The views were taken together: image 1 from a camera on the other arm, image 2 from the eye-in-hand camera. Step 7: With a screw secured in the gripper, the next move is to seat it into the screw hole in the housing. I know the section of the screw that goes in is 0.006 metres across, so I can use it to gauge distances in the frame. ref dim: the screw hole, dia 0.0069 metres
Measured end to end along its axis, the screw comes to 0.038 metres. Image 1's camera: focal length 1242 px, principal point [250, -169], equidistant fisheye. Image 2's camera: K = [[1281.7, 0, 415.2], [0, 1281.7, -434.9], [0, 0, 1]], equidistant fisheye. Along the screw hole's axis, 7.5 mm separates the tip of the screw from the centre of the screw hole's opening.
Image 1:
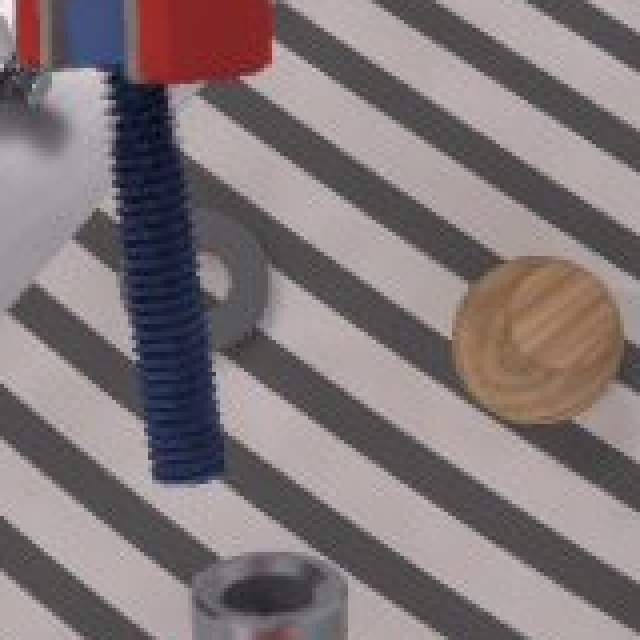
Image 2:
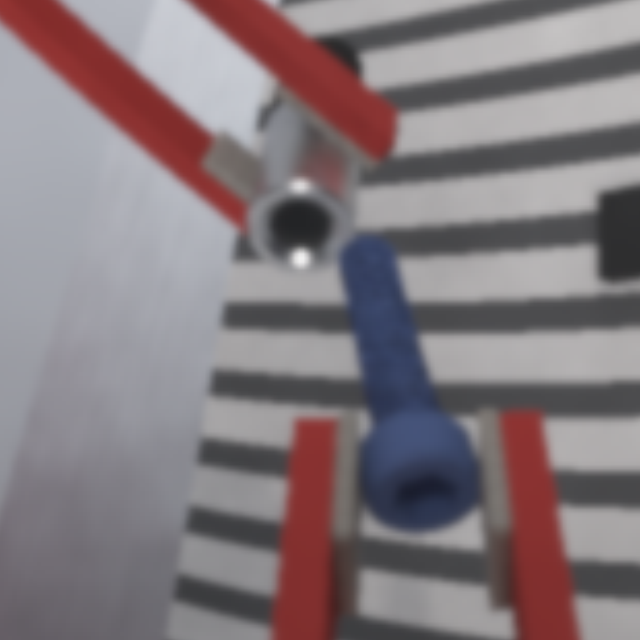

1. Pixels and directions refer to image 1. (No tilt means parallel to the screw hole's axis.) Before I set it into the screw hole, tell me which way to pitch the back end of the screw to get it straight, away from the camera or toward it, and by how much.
Toward the camera by 6°
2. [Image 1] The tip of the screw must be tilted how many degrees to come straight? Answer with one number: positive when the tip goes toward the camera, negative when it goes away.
-6°
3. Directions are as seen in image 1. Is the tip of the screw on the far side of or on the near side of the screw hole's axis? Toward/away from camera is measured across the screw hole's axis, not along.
far side
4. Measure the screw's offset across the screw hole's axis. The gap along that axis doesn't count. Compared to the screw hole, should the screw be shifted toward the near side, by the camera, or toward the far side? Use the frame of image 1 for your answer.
Toward the near side, 4.7 mm.
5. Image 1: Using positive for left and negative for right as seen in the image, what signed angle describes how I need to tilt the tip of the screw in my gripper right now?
5°
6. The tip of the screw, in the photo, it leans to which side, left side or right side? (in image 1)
right
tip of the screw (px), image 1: [189, 474]
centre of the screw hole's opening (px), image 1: [268, 584]
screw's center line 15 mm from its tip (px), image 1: [163, 287]
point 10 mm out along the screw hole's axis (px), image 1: [265, 468]
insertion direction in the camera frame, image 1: [0.03, 1.00, -0.08]
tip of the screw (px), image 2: [366, 257]
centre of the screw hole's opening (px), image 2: [300, 230]
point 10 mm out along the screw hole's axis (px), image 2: [293, 279]
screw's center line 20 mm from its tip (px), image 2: [393, 370]
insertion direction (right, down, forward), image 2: [-0.02, -0.02, 1.00]
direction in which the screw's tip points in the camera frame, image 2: [-0.15, -0.01, 0.99]
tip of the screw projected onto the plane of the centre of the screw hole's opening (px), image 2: [367, 222]
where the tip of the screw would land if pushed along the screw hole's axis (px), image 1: [193, 557]
